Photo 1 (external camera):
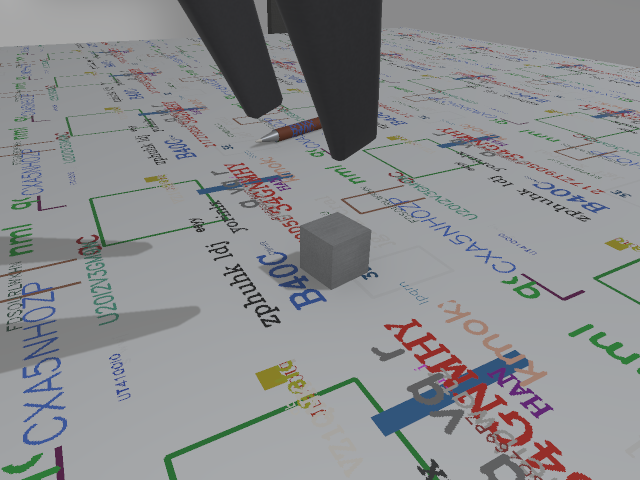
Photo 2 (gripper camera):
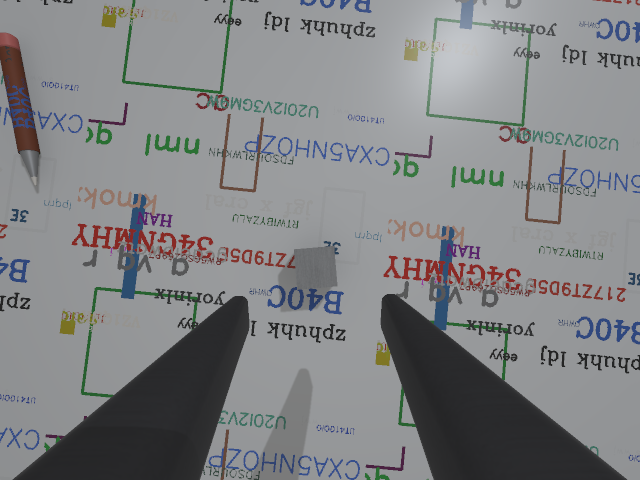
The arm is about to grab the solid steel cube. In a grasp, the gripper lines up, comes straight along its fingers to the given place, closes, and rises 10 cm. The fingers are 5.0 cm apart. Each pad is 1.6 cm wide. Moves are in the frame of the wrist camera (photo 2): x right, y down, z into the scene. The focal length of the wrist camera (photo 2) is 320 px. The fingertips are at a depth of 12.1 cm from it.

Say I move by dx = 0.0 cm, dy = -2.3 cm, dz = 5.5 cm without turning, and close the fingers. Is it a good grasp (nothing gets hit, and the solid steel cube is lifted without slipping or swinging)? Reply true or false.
true

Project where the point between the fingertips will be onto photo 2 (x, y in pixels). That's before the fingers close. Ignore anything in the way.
[316, 247]

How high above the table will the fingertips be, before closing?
1.1 cm

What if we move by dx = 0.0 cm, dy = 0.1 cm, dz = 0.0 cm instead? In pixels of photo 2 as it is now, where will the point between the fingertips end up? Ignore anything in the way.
[315, 315]

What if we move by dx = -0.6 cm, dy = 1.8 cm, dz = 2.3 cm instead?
[303, 340]
